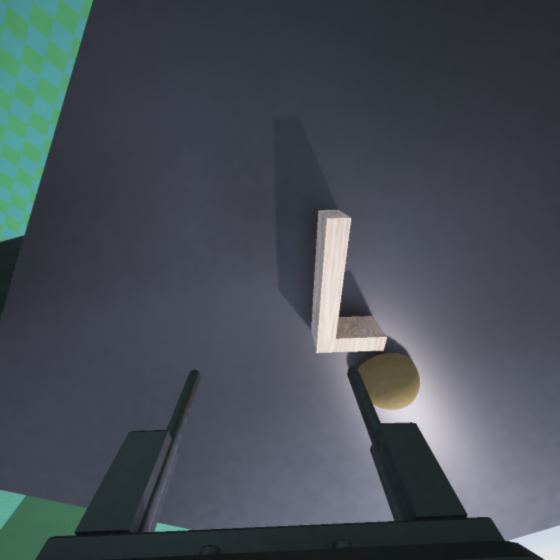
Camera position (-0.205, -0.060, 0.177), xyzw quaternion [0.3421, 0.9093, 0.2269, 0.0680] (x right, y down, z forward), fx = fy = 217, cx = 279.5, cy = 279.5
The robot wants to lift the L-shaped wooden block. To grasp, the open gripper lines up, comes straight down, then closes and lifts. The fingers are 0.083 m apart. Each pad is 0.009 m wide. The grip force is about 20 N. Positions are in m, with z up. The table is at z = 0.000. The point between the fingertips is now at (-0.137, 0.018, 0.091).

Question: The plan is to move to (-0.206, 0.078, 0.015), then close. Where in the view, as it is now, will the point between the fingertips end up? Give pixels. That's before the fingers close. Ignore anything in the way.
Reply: (376, 299)

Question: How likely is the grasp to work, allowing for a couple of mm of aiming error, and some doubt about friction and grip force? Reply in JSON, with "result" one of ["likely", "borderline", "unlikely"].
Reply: {"result": "unlikely"}
